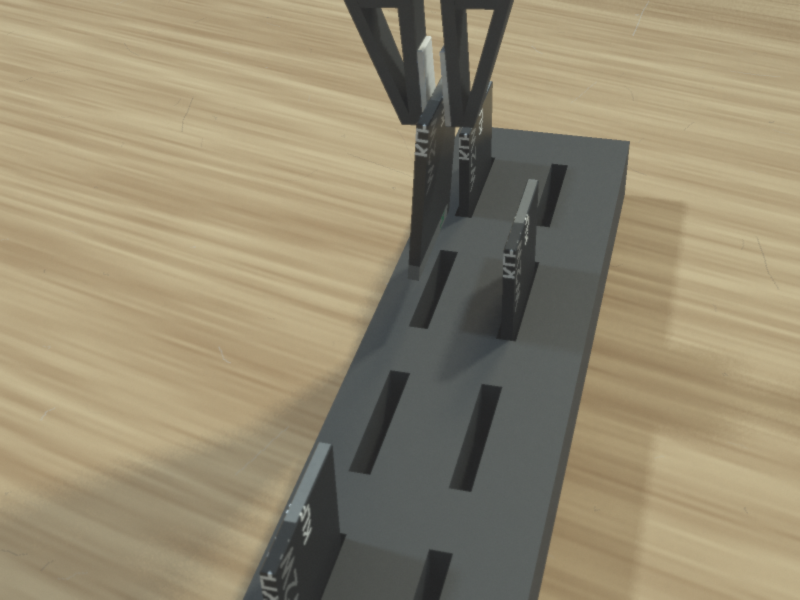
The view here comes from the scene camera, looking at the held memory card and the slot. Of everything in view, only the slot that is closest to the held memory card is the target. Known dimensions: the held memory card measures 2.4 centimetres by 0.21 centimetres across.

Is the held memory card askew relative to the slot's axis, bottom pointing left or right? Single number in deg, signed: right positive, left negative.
-4.0

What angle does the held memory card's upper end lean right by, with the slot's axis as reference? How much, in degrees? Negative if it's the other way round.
4.0

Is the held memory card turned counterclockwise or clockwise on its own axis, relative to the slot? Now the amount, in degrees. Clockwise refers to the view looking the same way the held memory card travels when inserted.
0.1 degrees clockwise

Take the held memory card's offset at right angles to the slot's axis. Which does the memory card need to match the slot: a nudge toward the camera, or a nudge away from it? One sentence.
It needs a nudge toward the camera.

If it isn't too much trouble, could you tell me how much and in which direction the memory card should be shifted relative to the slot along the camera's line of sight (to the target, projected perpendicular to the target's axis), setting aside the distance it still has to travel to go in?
0.8 mm toward the camera

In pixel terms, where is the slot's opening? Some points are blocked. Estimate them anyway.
(434, 287)

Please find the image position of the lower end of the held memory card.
(429, 244)

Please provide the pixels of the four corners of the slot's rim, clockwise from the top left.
(440, 249), (458, 251), (427, 329), (408, 326)

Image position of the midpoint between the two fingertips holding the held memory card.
(441, 118)

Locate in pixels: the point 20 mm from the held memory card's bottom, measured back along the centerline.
(435, 152)

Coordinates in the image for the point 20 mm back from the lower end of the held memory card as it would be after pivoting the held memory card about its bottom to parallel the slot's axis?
(427, 150)

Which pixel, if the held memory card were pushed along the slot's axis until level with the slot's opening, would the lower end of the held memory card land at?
(429, 285)
